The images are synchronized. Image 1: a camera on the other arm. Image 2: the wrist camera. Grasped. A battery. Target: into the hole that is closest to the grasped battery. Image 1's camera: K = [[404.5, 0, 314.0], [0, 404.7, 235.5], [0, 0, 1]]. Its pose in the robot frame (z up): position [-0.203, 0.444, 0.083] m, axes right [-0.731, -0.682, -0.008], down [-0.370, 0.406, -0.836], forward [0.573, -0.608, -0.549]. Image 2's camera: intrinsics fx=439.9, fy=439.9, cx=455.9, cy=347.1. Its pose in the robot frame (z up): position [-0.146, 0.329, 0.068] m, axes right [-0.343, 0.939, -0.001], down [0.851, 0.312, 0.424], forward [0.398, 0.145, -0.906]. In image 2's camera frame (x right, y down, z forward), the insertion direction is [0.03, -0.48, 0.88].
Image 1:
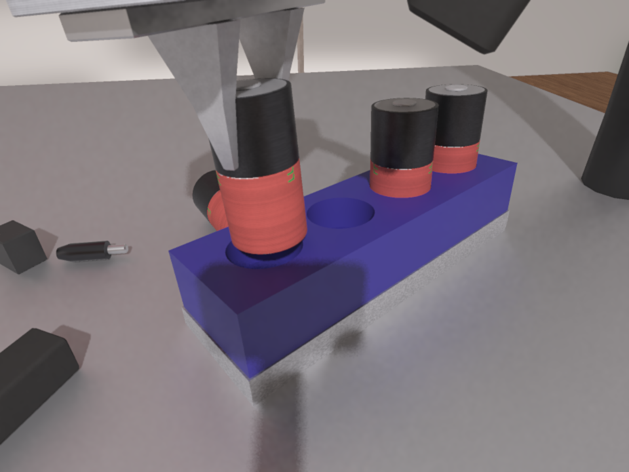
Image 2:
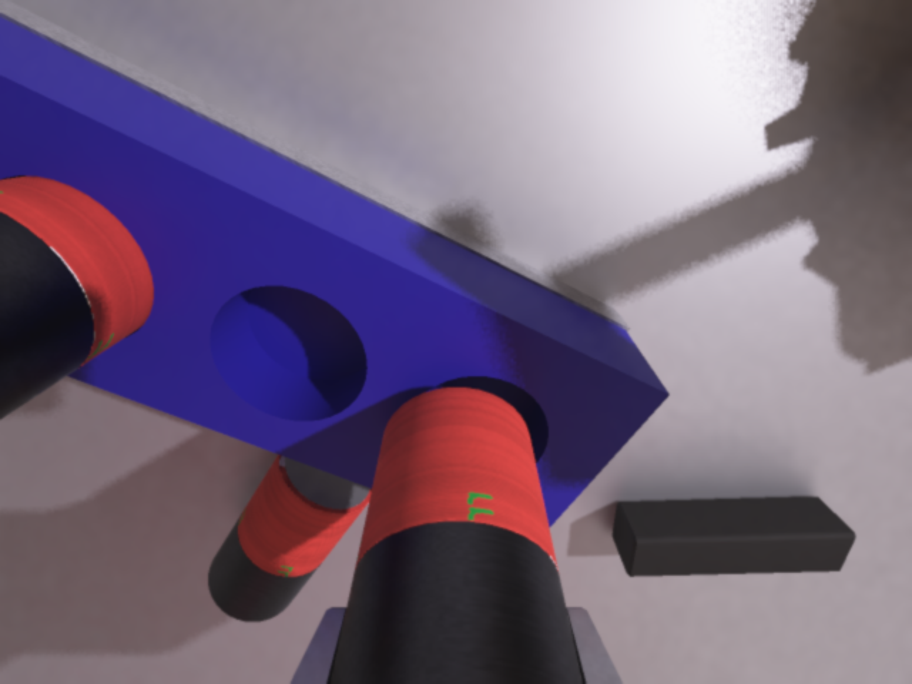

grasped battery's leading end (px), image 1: [269, 233]
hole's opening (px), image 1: [264, 246]
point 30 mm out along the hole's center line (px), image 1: [255, 182]
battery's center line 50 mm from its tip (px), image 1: [250, 118]
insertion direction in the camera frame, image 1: [0.05, 0.86, 0.50]
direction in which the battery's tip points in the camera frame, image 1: [0.09, 0.85, 0.52]
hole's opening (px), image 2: [476, 436]
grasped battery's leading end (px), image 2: [456, 446]
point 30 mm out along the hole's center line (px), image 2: [477, 549]
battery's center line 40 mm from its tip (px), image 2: [456, 635]
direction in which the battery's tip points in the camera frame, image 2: [0.00, -0.50, 0.87]
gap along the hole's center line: 4.3 mm
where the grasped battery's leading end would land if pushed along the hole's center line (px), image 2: [457, 434]
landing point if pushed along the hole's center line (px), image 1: [270, 241]
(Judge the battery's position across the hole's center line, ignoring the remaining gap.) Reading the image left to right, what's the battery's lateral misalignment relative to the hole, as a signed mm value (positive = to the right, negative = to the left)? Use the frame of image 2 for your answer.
-4.6 mm
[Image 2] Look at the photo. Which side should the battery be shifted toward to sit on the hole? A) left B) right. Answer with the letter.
B
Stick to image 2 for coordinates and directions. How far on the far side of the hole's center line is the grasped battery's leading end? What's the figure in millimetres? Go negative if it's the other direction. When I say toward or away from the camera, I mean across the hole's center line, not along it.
-0.6
